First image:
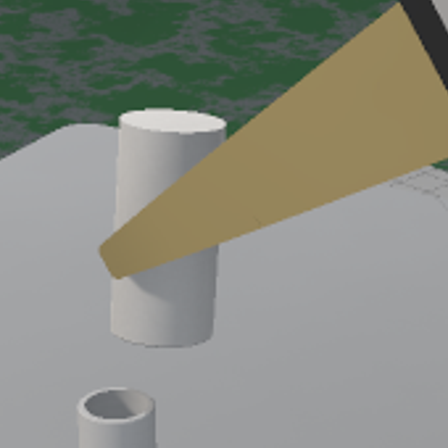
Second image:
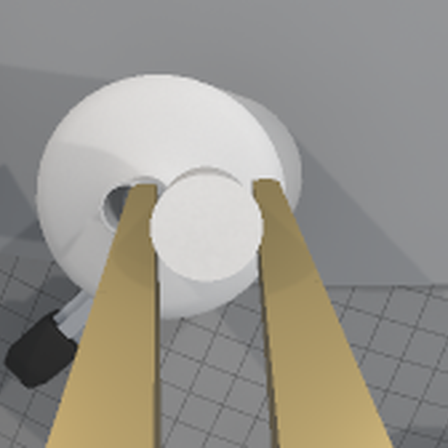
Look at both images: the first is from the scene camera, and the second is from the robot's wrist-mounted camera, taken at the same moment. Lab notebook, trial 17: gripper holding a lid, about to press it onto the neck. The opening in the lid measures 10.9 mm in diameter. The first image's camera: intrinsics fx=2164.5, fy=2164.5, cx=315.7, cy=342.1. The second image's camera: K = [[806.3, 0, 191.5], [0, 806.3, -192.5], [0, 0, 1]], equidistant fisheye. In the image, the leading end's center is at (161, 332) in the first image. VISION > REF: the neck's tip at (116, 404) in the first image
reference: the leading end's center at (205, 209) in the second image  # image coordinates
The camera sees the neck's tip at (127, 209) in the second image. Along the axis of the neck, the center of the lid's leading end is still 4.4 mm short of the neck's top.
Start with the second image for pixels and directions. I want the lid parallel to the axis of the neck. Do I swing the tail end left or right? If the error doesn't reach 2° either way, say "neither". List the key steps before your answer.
Leading end at (205, 209)
20 mm back along its center line: (206, 220)
If it were straight, that would be at (183, 222)
The difference has a component of 22.3 px right
At about 7.09 px/mm, that's 22.3 / 7.09 = 3.1 mm
Its tail end leans asin(3.1 / 20) = 9° that way, so its leading end points left
=> Left
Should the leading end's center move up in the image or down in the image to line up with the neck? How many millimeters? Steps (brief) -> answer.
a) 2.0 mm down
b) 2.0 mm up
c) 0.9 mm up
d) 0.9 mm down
Leading end at (205, 209), neck at (127, 209)
Gap along the axis ≈ 4.4 mm
Pushed straight on, it lands at (209, 206)
Its miss has a component of 4.9 px up in the image
Scale that way ≈ 5.63 px/mm
Offset = 4.9 / 5.63 = 0.9 mm
=> d
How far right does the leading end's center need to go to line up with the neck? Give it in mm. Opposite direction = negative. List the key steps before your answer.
Leading end at (205, 209), neck at (127, 209)
Gap along the axis ≈ 4.4 mm
Pushed straight on, it lands at (209, 206)
Its miss has a component of 82.7 px right
Scale that way ≈ 5.78 px/mm
Offset = 82.7 / 5.78 = 14.3 mm
=> -14.3
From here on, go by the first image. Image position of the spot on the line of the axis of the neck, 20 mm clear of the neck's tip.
(113, 268)
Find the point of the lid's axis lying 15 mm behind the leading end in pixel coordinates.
(167, 228)
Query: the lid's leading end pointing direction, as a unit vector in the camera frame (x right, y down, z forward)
[-0.07, 0.95, 0.30]
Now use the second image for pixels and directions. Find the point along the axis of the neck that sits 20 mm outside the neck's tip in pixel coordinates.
(93, 221)
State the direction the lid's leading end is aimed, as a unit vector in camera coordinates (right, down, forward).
[0.01, 0.40, 0.92]
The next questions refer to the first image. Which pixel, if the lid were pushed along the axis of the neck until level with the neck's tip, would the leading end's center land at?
(162, 360)
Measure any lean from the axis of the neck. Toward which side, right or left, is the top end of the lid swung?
right
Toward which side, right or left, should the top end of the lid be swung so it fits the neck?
left
